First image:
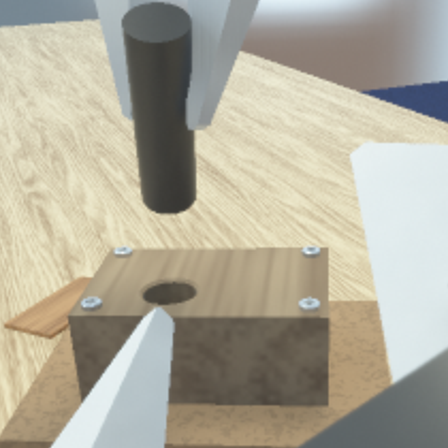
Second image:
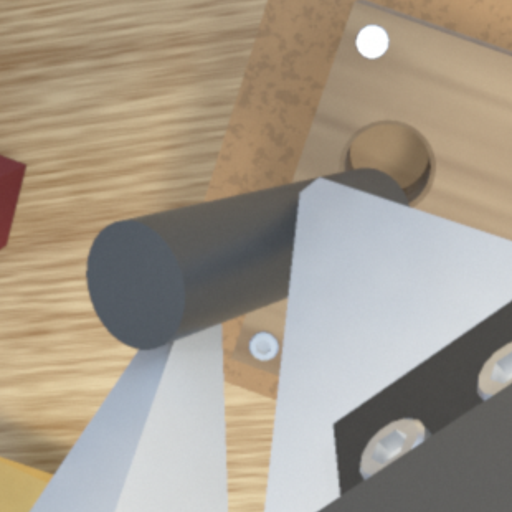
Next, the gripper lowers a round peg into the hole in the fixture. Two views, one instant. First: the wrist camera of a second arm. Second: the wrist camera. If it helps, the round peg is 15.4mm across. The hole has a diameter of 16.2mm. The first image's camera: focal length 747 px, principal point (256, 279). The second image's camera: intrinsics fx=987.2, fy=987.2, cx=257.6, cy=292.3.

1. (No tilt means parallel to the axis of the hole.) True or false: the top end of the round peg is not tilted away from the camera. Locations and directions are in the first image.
True
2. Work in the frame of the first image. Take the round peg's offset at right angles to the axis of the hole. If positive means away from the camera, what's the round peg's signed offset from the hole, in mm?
-2.0 mm
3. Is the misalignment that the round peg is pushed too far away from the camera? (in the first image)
No
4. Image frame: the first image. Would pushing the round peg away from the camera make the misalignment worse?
No
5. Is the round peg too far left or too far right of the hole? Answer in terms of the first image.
right
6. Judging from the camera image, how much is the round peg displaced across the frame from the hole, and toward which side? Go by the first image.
2.4 mm toward the right
